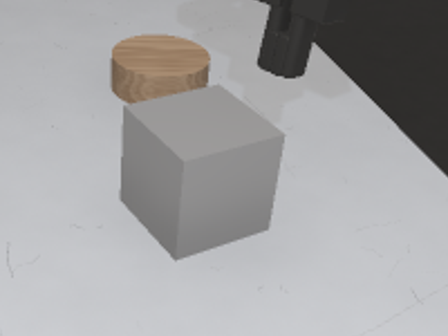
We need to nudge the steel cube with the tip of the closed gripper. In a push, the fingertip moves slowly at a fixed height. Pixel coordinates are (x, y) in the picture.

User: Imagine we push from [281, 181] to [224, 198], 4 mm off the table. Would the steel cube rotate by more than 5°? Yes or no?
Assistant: No
